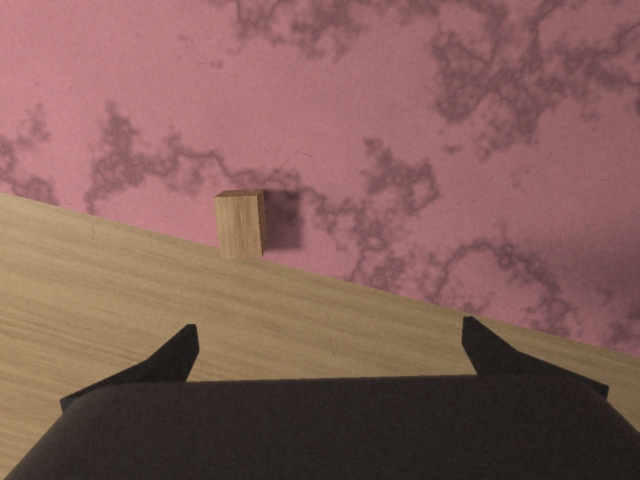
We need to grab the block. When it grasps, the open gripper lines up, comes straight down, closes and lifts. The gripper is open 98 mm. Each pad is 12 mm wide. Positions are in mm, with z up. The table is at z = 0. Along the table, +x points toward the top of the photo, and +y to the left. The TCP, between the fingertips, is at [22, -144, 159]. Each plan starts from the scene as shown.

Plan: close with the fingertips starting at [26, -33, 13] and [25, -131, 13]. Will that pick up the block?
Yes.

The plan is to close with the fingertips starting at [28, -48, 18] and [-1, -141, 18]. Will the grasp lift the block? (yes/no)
yes

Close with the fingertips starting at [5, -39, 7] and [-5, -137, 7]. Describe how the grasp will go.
It slips out as the fingers close.
